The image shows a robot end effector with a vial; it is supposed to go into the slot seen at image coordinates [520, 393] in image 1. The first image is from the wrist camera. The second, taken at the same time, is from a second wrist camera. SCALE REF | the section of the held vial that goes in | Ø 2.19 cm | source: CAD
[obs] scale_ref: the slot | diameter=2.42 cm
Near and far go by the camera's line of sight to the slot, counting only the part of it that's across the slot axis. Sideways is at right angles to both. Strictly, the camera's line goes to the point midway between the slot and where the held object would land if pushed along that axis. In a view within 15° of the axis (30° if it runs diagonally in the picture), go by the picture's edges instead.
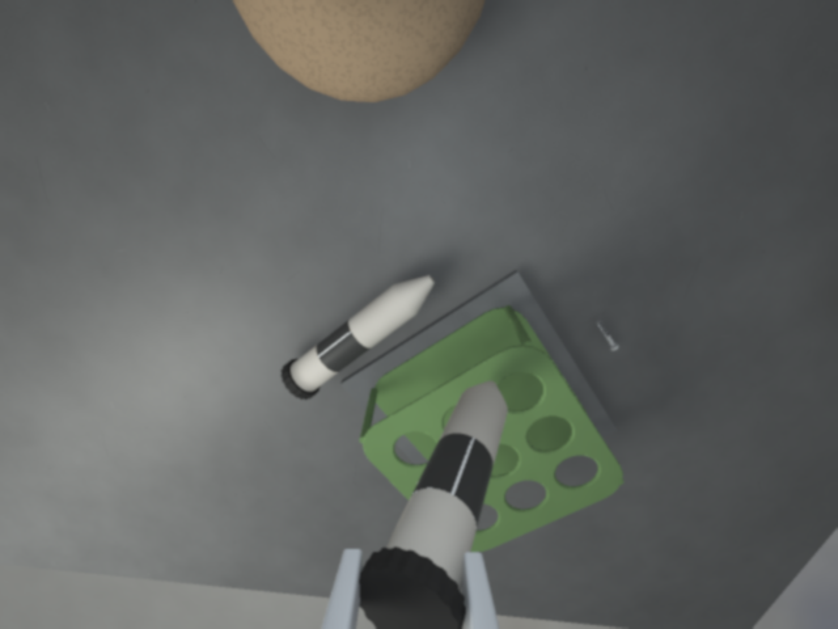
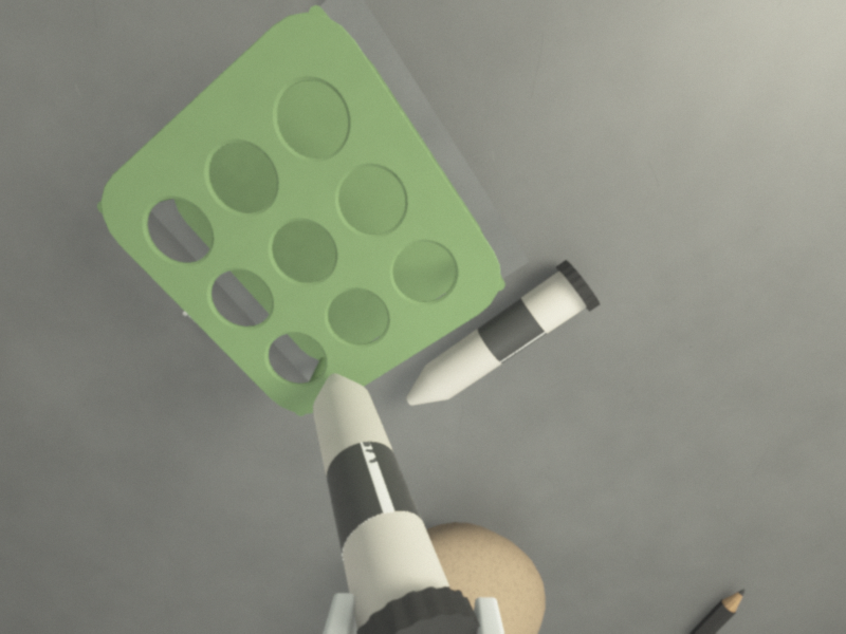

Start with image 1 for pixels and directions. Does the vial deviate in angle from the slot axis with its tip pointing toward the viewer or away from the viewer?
away

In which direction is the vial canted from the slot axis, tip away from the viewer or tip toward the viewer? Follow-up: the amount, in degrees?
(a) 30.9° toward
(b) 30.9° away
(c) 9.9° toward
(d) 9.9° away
d

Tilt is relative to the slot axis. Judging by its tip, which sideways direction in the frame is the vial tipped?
Right

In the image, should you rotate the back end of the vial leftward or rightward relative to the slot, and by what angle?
Rightward, 17.9°

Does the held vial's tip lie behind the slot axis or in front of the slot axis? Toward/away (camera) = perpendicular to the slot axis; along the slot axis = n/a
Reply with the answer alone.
in front

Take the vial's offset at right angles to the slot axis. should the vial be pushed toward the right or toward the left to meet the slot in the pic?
toward the right

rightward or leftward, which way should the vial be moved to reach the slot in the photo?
rightward
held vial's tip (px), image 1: [491, 385]
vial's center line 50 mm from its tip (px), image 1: [466, 451]
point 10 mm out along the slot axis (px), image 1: [525, 405]
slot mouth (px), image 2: [296, 360]
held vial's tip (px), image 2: [334, 379]
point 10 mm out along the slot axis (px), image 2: [288, 372]
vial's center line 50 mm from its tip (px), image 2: [359, 461]
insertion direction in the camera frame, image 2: [0.01, -0.38, 0.92]
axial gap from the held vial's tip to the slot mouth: 3 mm
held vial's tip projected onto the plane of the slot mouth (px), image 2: [335, 375]
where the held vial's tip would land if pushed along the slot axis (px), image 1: [489, 381]
